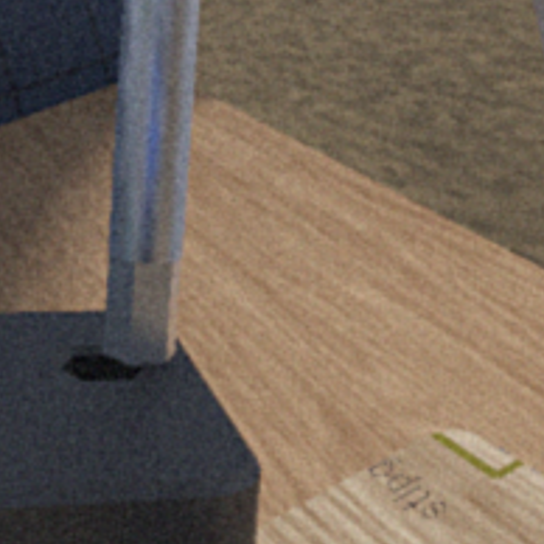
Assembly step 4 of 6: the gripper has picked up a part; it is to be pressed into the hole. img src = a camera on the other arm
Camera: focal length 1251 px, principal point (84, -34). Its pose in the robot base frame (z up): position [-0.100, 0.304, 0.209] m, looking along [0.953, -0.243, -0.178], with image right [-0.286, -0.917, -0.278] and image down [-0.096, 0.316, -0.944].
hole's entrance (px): (100, 361)
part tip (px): (138, 356)
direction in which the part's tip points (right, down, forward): [-0.06, 1.00, 0.03]
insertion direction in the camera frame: [-0.05, 0.99, 0.10]
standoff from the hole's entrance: 0.3 mm
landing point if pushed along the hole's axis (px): (138, 359)
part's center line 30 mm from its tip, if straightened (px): (155, 46)
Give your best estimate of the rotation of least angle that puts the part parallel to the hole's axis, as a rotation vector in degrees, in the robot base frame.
[-2, -3, -1]
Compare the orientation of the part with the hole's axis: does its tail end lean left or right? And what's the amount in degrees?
right, 1°
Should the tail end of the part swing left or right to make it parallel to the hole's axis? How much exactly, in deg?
left, 1°
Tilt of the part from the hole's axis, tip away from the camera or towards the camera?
towards
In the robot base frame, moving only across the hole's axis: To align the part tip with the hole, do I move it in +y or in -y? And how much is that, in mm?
+y, 3.5 mm
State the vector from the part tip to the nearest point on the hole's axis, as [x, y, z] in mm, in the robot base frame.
[0.2, 3.5, 1.3]
